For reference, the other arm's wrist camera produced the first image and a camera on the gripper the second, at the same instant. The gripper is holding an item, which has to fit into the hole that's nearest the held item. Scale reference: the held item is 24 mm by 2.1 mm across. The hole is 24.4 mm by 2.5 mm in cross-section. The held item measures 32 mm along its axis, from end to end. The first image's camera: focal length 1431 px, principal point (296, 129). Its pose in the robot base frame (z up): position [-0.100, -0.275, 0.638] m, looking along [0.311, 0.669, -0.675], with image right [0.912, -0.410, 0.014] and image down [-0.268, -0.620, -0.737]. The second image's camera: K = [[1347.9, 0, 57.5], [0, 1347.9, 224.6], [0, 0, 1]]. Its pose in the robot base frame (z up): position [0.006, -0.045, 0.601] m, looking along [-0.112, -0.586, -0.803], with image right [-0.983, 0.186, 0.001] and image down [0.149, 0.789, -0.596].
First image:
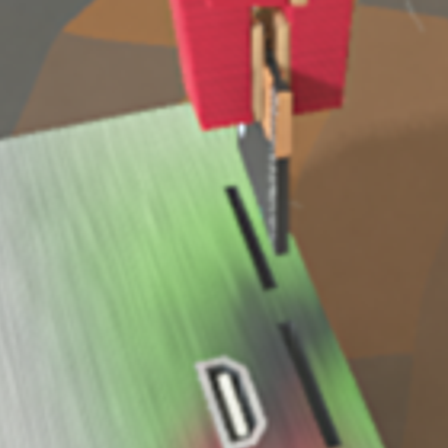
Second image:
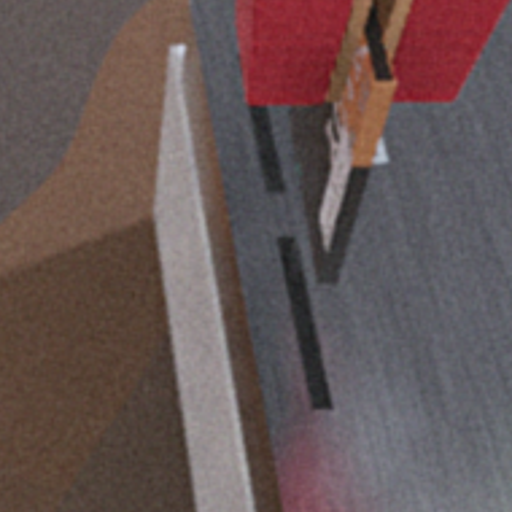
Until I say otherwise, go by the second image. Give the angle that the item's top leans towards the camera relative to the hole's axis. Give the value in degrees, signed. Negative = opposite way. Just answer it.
0
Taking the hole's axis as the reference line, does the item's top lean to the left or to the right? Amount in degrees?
0°
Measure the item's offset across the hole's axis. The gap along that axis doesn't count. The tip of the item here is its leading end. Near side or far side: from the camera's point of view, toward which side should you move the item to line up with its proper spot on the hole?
Near side
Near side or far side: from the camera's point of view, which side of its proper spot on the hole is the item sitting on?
Far side
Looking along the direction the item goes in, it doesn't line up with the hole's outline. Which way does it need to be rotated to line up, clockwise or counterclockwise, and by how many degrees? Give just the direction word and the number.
counterclockwise 2
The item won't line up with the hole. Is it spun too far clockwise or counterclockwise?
It's spun 2° too far clockwise.
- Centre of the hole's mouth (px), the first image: (249, 235)
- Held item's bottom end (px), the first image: (262, 200)
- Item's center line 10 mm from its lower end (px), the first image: (262, 153)
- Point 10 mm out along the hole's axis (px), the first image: (249, 192)
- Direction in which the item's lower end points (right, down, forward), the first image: [-0.01, 0.74, 0.68]
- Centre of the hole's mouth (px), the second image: (303, 319)
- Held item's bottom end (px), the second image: (310, 197)
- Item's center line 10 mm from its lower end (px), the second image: (325, 140)
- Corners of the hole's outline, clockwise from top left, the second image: (275, 236), (295, 235), (333, 409), (311, 410)
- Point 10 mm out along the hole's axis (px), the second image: (316, 271)
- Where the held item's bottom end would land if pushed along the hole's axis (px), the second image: (292, 272)
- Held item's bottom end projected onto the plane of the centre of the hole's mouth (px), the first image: (262, 265)
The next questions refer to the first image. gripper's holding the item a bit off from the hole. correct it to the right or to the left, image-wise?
to the left
